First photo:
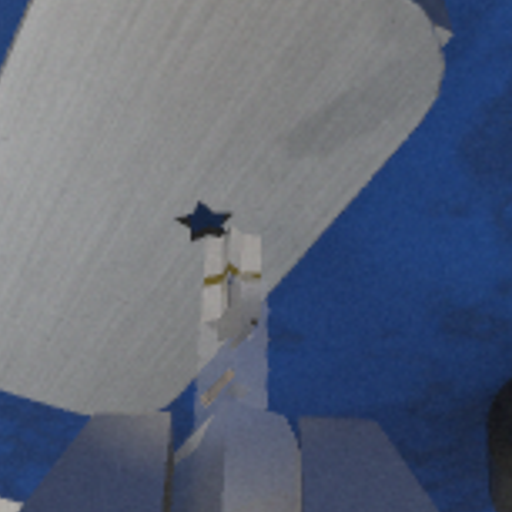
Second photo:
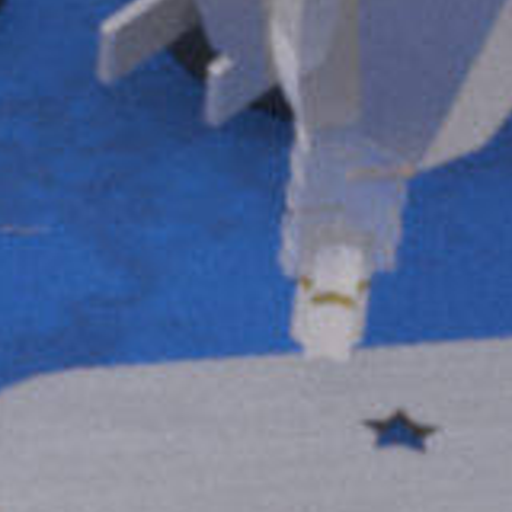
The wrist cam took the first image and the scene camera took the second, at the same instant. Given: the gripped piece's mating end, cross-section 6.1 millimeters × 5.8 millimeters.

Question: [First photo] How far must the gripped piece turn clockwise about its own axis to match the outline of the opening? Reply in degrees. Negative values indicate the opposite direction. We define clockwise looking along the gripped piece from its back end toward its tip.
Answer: 0
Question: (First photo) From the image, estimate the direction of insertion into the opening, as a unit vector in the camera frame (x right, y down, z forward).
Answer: [0.02, -0.79, 0.61]
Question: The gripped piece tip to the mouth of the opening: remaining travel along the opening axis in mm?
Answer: 9.8 mm
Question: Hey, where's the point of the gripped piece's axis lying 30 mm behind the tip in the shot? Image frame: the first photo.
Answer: (226,486)
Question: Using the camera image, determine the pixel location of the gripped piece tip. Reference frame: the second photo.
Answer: (325,345)
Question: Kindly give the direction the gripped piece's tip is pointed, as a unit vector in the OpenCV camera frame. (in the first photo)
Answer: [0.02, -0.79, 0.61]
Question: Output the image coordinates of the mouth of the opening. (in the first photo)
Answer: (205,223)
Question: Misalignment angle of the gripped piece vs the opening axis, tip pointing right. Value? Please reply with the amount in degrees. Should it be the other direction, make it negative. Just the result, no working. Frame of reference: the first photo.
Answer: 0
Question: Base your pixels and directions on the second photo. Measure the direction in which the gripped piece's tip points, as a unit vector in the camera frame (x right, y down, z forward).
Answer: [-0.01, 0.82, 0.57]
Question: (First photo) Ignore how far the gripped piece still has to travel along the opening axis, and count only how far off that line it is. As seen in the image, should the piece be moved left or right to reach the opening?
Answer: Left
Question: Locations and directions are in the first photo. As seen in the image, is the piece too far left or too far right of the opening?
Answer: Too far right
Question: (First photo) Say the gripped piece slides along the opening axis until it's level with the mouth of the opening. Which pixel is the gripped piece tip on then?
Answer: (236,182)
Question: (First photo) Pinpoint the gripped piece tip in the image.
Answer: (234,243)
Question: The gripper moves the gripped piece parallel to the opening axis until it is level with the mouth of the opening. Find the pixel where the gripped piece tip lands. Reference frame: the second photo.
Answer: (313,437)
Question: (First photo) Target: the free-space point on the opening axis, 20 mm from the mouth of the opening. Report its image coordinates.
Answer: (197,354)
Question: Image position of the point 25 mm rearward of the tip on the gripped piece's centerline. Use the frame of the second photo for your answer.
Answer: (359,99)
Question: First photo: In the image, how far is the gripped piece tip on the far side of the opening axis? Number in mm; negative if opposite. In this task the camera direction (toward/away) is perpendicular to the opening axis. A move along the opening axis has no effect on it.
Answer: -7.2
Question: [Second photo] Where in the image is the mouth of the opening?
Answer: (400,431)
